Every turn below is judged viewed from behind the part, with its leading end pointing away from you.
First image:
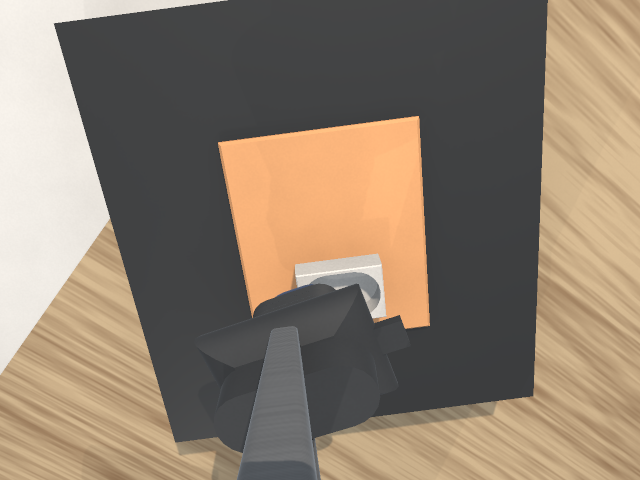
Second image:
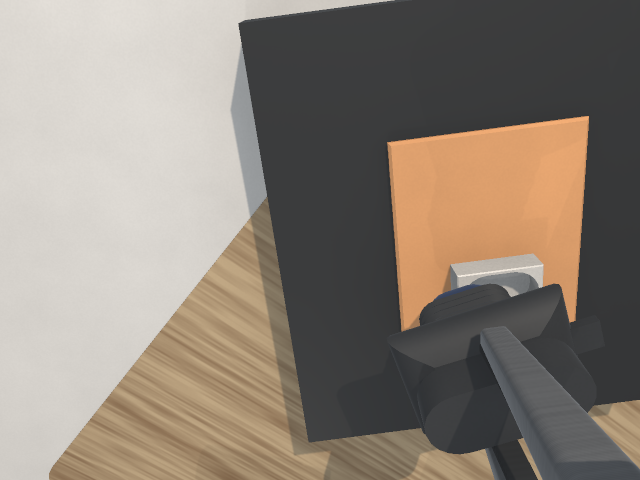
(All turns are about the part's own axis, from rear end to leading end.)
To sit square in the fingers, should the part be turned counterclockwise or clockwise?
clockwise
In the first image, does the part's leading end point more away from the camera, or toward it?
away
